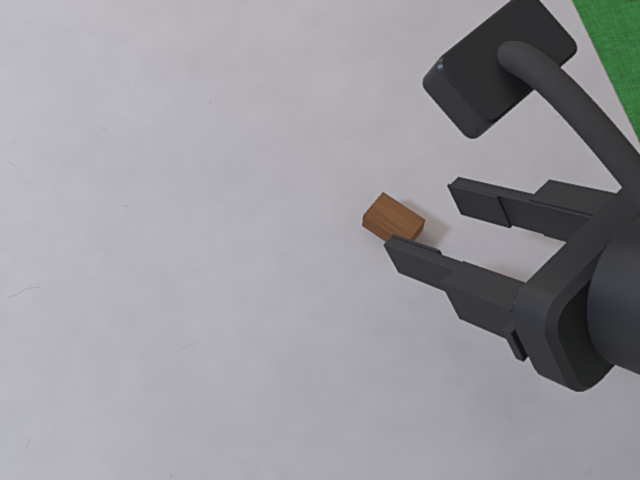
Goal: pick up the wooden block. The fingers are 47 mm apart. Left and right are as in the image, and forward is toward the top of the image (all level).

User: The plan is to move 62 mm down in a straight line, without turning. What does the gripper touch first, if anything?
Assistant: The table
